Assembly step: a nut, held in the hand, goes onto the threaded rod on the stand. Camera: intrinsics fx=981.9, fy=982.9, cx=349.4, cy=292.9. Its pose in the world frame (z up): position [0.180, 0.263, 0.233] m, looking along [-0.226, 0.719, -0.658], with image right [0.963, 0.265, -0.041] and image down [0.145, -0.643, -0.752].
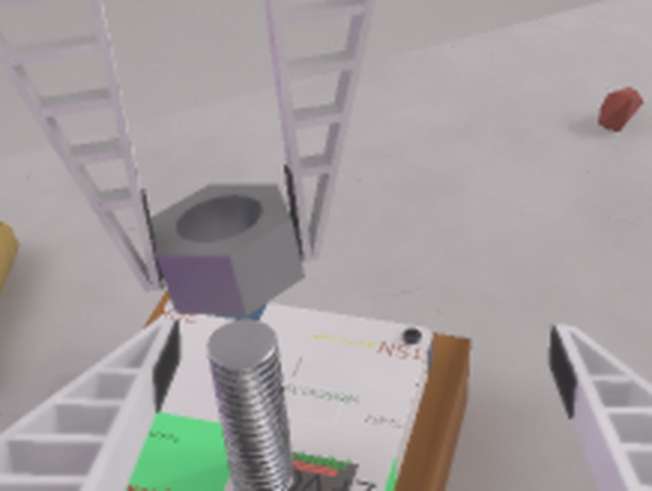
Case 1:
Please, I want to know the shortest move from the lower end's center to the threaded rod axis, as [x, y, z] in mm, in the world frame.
[-3.3, 5.0, 0.0]

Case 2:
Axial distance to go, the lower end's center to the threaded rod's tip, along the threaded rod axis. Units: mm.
23.4 mm

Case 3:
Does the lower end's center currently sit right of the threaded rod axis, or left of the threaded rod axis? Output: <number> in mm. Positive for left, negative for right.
-0.8

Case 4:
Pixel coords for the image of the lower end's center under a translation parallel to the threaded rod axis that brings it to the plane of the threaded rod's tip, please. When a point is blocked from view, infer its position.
(248,360)

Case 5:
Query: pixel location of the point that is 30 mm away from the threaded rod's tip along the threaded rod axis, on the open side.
(224,232)

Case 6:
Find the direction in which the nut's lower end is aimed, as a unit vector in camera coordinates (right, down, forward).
[0.16, 0.81, 0.57]

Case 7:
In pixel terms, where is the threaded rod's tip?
(242,341)

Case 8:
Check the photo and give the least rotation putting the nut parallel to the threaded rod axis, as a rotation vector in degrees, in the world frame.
[4, 8, 0]

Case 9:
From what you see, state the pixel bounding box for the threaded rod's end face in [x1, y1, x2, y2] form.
[208, 319, 275, 365]

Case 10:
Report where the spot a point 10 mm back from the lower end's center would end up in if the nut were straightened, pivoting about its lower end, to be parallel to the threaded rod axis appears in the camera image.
(229,236)

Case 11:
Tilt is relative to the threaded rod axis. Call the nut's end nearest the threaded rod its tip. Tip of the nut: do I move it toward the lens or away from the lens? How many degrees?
Away from the lens, 7°

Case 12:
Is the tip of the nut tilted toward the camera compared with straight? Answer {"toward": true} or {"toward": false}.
{"toward": true}

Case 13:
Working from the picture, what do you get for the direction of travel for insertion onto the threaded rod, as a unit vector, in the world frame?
[0.00, 0.00, -1.00]

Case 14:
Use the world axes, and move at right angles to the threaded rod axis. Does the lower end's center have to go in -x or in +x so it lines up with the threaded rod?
-x

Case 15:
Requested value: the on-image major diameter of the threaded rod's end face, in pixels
67 px

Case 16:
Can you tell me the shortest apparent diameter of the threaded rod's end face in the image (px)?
45 px

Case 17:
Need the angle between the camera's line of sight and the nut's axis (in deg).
58 degrees

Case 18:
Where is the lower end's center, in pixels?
(235,276)

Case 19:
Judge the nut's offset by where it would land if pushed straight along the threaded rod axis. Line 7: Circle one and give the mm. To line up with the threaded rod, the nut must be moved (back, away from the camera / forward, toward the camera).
Back, away from the camera, 6.0 mm

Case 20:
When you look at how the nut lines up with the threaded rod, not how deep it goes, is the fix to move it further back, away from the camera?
Yes
